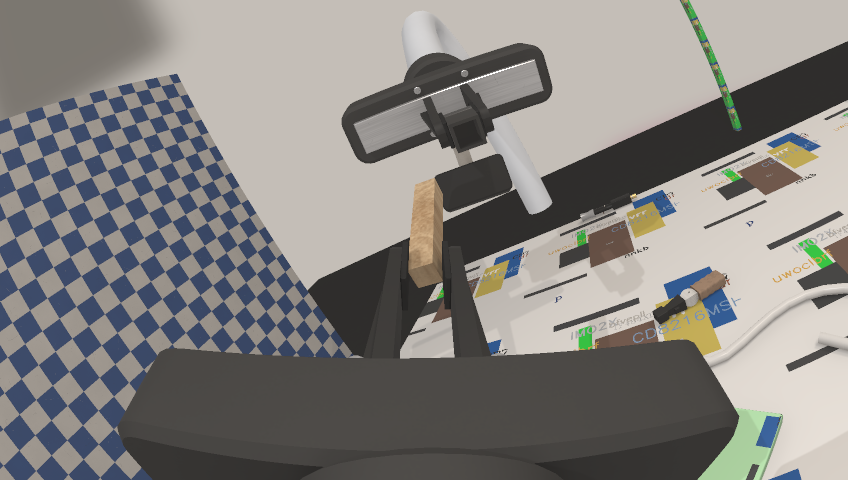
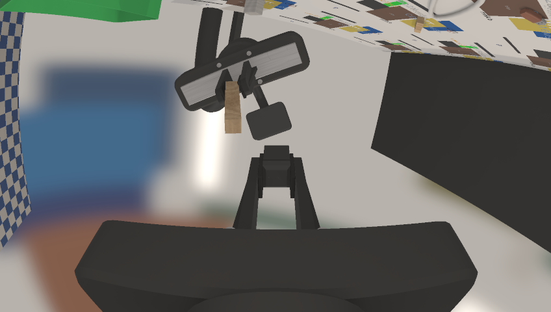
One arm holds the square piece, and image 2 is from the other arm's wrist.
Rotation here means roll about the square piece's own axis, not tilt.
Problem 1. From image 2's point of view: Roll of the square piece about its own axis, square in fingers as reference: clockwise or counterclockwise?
Clockwise

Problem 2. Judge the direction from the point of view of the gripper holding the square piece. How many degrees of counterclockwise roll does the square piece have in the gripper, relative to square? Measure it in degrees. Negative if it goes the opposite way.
23
